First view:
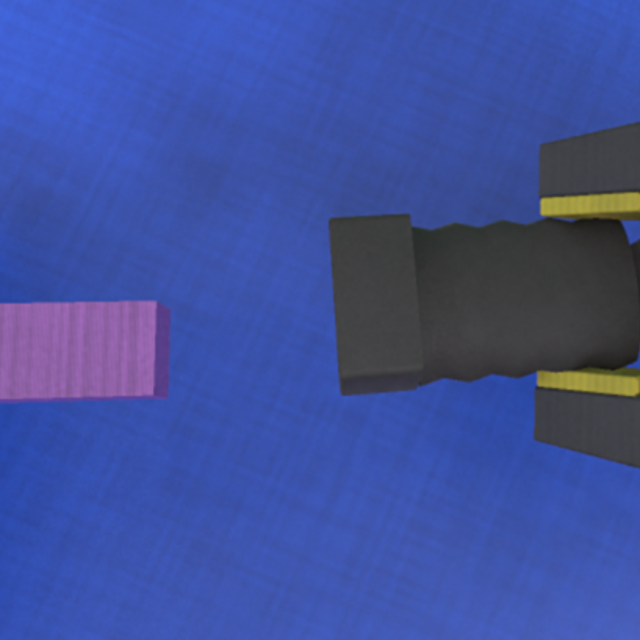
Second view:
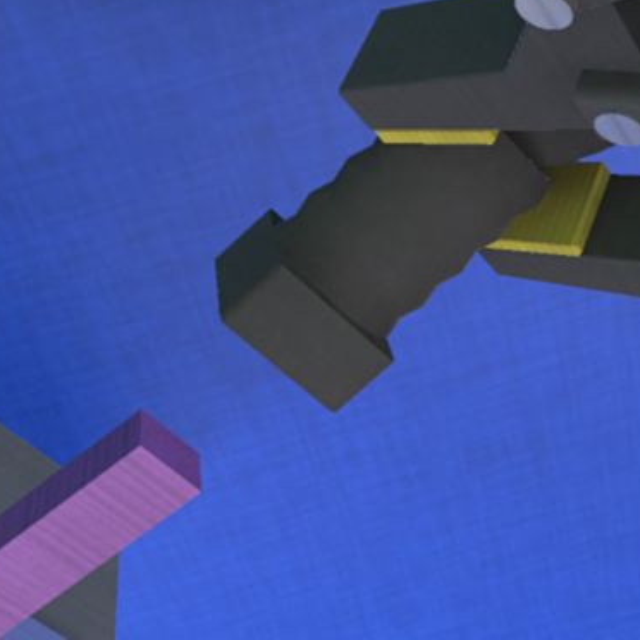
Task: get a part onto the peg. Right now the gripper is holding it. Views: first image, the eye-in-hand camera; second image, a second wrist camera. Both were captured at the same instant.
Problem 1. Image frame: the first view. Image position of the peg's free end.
(162, 350)
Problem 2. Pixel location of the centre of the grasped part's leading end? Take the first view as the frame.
(334, 310)
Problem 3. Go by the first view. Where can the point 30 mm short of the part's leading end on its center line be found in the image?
(574, 293)
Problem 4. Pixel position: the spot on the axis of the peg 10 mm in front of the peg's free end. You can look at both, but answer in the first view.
(248, 348)
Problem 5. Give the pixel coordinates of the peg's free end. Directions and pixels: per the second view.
(171, 450)
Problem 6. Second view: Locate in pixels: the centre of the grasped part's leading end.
(272, 335)
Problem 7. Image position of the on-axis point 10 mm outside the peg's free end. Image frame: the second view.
(232, 405)
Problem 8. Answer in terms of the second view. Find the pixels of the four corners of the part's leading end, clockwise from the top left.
(212, 257), (319, 347), (336, 417), (217, 320)
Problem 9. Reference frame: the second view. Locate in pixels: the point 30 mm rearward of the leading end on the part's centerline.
(459, 168)
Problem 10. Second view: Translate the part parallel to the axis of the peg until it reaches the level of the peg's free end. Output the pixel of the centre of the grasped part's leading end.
(146, 429)
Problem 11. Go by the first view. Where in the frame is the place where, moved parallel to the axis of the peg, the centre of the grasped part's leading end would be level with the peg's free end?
(164, 313)
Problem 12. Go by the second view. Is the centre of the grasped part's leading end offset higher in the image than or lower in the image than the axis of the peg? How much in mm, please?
higher, 3.9 mm
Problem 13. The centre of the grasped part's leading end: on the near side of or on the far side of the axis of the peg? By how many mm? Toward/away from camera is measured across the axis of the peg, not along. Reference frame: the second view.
near side, 2.3 mm
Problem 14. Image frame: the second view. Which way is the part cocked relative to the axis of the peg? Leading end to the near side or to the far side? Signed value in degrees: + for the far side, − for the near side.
-1
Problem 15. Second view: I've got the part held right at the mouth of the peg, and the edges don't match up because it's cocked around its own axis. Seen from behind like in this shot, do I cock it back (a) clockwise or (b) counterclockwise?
b
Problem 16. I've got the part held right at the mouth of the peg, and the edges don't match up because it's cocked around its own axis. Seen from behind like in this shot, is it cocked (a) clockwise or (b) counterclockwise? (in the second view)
a
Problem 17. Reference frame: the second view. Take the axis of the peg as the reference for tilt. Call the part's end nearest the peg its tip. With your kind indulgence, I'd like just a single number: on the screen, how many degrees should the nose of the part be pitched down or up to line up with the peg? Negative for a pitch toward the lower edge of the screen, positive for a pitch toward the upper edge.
+5°
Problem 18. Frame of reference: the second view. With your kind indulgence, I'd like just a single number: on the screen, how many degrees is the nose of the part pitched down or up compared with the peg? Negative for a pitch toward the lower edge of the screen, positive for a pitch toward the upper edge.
-5°
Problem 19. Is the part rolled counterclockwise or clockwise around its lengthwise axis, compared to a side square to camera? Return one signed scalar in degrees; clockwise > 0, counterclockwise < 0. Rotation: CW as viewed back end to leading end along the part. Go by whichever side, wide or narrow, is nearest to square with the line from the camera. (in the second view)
-27
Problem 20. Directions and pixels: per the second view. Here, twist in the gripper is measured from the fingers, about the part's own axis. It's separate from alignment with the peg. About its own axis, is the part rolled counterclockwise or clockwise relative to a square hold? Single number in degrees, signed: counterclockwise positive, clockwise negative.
-14
